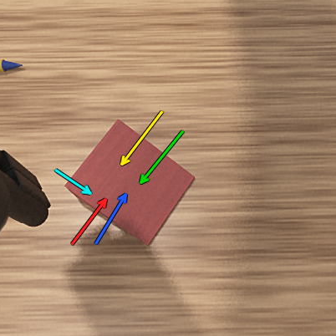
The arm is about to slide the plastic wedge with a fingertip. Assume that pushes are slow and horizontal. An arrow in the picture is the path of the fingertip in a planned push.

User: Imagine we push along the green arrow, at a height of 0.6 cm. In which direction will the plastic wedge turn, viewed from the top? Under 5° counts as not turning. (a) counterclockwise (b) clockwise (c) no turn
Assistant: b

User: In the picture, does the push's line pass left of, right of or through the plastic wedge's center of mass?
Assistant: Right of it

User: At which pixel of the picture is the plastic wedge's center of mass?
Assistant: (124, 177)

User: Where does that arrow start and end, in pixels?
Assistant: From (182, 131) to (141, 182)
